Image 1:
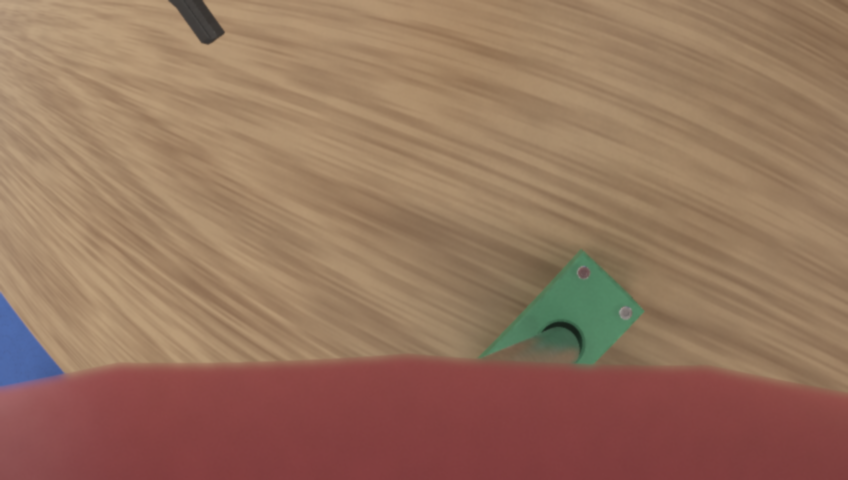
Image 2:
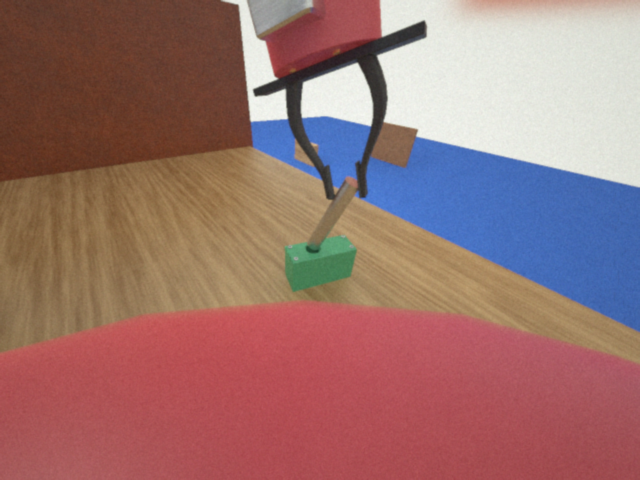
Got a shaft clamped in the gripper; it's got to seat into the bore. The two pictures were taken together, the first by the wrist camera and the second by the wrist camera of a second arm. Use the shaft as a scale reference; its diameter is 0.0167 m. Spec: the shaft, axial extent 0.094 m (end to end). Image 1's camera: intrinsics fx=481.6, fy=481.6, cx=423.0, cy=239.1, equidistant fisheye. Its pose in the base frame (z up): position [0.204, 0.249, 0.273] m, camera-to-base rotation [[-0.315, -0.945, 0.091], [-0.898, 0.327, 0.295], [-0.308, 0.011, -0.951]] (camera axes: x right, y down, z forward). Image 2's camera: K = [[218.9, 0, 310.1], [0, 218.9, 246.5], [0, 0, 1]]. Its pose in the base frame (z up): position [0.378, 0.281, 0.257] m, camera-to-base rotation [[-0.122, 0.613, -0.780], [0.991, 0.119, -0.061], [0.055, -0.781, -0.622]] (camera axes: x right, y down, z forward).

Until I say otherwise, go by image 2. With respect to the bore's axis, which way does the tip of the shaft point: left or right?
left

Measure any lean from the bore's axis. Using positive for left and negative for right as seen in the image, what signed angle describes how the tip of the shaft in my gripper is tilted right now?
20.2°

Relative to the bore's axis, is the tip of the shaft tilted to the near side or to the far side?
far side

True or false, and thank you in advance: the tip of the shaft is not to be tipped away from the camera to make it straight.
True

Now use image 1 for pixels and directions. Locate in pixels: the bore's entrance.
(560, 344)

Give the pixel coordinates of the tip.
(559, 348)

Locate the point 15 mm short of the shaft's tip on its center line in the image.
(542, 357)

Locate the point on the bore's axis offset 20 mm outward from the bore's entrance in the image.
(558, 356)

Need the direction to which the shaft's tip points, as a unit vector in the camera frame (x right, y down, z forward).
[0.64, -0.02, 0.77]

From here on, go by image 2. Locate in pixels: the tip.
(313, 244)

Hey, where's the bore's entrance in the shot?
(312, 248)

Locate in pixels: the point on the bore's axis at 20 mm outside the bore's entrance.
(313, 235)

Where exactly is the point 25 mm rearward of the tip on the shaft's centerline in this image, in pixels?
(322, 231)

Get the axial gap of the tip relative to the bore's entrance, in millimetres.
6

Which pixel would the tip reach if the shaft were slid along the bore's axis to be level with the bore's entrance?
(313, 248)

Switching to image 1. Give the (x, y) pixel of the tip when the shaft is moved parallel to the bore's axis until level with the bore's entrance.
(559, 345)
